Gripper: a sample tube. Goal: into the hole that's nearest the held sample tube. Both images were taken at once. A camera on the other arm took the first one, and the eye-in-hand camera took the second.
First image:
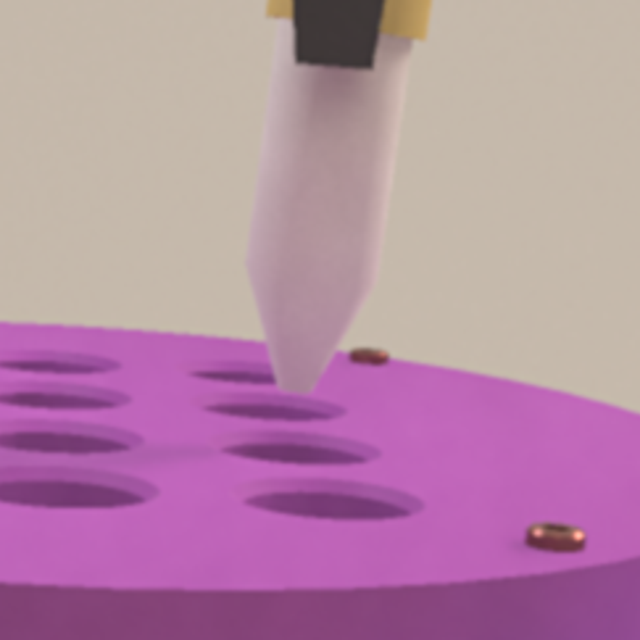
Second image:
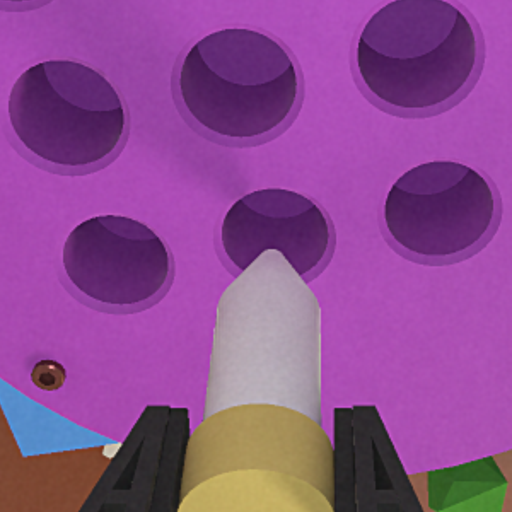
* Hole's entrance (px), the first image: (294, 447)
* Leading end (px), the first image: (294, 390)
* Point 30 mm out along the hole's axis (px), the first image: (312, 199)
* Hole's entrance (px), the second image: (274, 239)
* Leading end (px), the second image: (271, 258)
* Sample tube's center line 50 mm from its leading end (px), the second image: (257, 498)
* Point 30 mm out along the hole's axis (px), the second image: (266, 346)
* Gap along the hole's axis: 7.0 mm
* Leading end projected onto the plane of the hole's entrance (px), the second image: (273, 237)
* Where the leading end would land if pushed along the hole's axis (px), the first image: (290, 447)

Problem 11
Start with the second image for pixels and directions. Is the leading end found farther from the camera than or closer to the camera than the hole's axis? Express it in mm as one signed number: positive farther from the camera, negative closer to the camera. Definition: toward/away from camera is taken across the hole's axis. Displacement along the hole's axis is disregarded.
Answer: -0.5

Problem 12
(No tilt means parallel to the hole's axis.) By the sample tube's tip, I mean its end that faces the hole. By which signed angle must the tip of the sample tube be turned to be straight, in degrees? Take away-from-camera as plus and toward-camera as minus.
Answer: +4°

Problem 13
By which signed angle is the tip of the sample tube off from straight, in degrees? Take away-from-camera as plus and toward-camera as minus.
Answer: -4°

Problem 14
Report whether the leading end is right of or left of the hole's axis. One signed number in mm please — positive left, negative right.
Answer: 0.2
